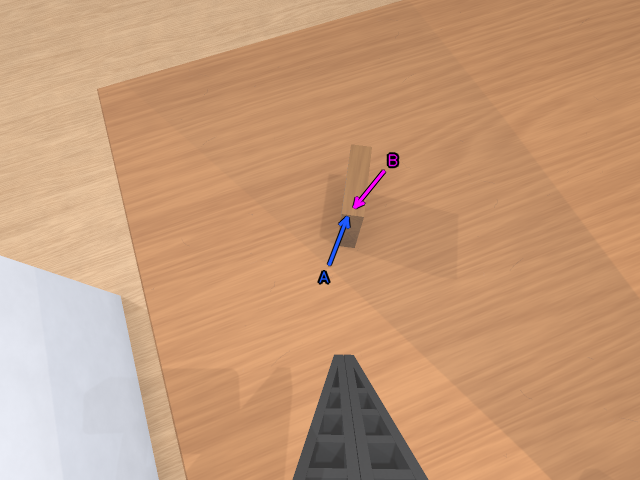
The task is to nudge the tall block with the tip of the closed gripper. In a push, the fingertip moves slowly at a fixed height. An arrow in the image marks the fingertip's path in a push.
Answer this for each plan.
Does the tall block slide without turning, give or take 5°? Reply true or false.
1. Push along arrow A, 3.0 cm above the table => true
